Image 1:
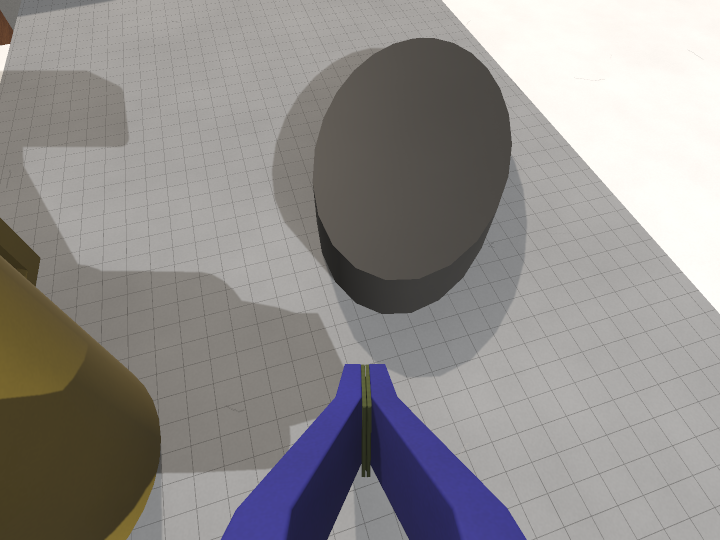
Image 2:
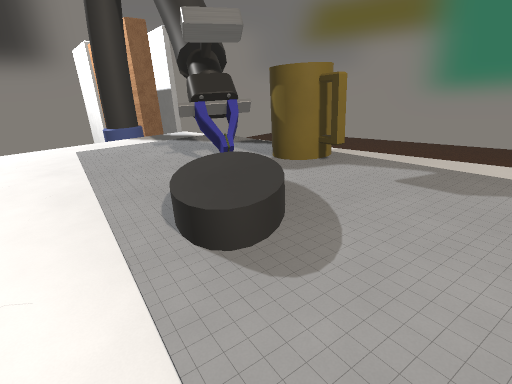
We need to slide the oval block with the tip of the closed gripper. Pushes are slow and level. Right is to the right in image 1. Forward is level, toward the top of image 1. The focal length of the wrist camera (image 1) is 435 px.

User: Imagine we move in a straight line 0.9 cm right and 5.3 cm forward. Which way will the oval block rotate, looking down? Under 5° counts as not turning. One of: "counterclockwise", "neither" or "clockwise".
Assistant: neither
